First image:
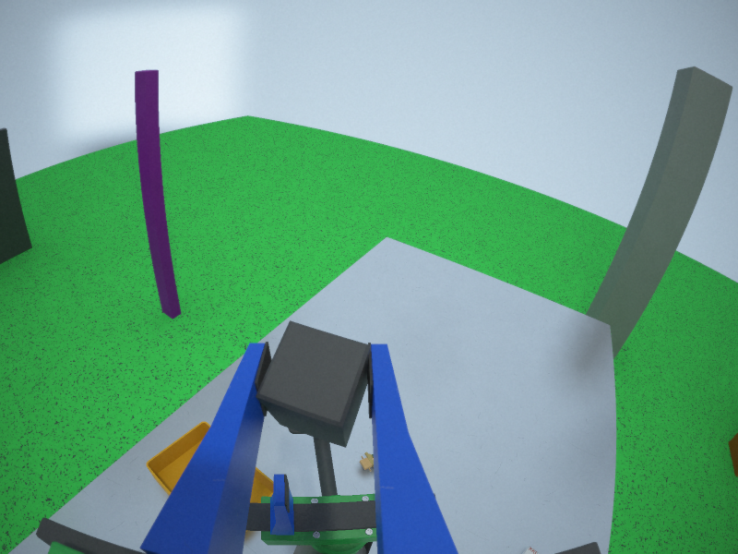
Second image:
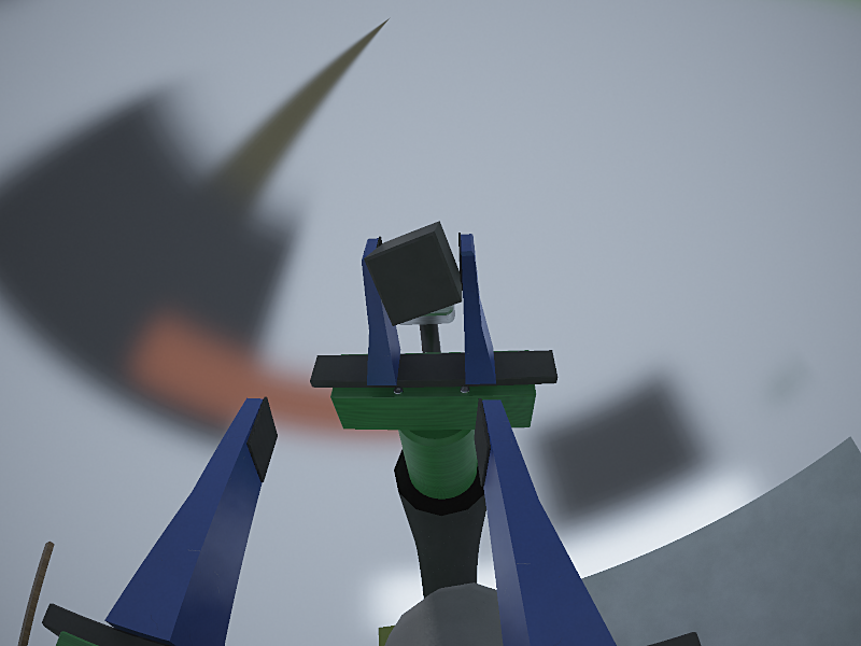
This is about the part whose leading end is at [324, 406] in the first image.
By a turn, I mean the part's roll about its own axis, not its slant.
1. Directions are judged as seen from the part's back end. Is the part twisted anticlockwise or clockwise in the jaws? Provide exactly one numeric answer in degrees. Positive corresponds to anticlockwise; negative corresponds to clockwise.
-18

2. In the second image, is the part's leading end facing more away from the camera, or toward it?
toward

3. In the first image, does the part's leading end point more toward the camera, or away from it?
away
